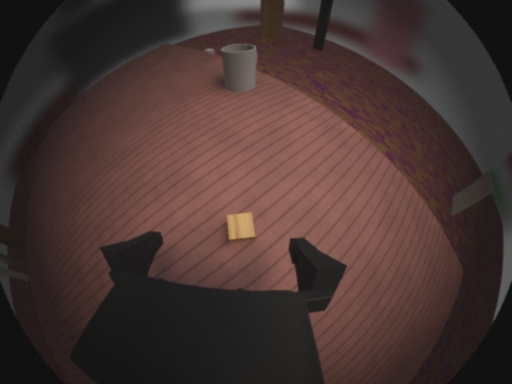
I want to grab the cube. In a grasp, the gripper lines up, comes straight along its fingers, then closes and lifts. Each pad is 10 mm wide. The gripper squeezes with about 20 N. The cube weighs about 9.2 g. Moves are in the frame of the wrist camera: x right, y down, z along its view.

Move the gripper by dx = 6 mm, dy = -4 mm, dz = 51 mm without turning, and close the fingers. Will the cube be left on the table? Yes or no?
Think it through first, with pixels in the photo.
Open fingertips: (193, 221) and (285, 223)
Their height above the table: 31 mm
Way in: clear.
Between the pads: nothing. They close 4 mm short of it.
Answer: Yes
